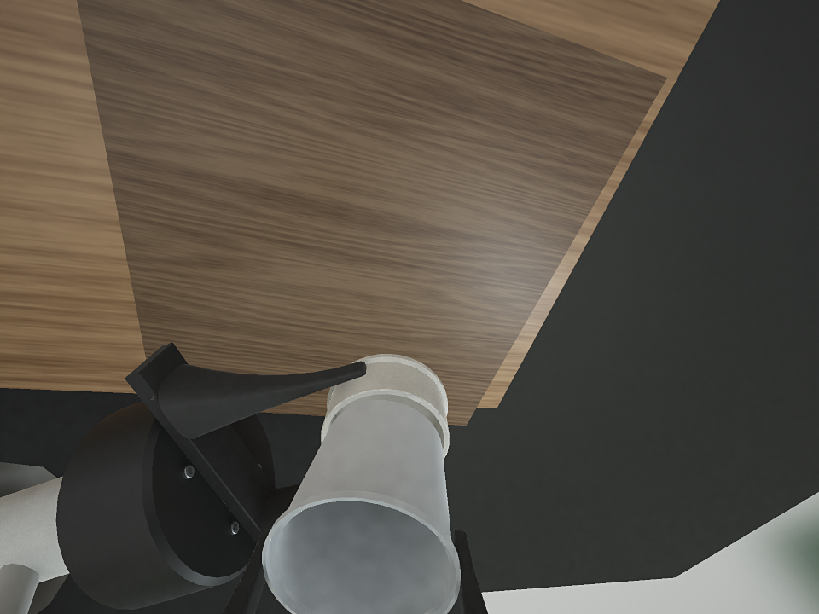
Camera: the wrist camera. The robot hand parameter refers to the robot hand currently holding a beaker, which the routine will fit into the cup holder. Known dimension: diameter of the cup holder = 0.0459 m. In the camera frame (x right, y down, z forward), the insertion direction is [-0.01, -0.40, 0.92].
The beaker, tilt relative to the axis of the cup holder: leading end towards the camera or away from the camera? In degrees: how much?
away, 4 degrees
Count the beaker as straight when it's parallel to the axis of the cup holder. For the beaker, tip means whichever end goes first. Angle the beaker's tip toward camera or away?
toward
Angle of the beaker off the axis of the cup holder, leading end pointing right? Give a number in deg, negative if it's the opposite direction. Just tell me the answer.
5
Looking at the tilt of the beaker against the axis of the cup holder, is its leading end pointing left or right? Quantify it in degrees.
right, 5 degrees
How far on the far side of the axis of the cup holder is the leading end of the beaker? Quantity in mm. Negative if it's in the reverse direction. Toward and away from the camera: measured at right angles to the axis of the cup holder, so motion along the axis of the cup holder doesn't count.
-6.0
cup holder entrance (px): (385, 442)
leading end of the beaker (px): (383, 450)
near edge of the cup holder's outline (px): (388, 394)
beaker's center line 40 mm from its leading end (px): (363, 557)
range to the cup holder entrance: 15.5 cm
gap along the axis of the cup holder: 10.0 mm
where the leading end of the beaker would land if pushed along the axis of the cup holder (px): (385, 430)
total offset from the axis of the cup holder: 6.0 mm
